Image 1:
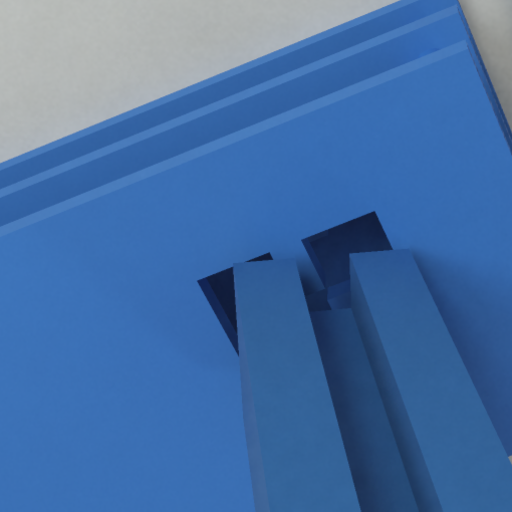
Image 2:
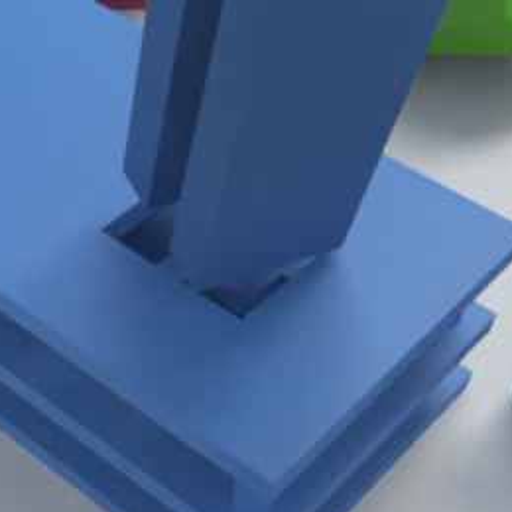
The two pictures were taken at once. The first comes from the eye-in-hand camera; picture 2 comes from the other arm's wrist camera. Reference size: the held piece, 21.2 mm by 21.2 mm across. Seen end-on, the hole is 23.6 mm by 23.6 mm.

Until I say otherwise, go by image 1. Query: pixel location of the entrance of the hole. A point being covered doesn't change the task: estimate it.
[324, 323]

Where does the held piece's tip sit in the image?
[324, 331]

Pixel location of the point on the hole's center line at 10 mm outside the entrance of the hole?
[323, 365]

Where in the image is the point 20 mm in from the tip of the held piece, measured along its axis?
[346, 411]

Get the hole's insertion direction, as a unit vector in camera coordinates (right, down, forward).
[-0.08, -0.41, 0.91]

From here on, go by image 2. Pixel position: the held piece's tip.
[229, 214]

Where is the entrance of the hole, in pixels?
[227, 226]

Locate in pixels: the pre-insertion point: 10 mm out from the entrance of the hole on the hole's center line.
[234, 164]

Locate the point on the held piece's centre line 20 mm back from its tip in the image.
[264, 92]

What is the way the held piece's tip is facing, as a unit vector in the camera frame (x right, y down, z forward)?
[-0.12, 0.49, 0.87]

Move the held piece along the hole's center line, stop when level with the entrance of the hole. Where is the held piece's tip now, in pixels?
[228, 226]

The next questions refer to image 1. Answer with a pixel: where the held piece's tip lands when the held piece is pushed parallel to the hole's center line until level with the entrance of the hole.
[324, 323]

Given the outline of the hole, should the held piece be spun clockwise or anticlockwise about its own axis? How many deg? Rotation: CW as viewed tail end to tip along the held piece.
Anticlockwise, 22 degrees

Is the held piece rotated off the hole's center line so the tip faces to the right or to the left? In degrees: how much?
Left, 8 degrees

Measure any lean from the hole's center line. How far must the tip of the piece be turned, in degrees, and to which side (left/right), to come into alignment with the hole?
8 degrees, right

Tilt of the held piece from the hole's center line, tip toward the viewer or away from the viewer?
Away

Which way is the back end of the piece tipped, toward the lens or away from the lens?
Toward the lens

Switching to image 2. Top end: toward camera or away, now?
toward

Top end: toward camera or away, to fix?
away
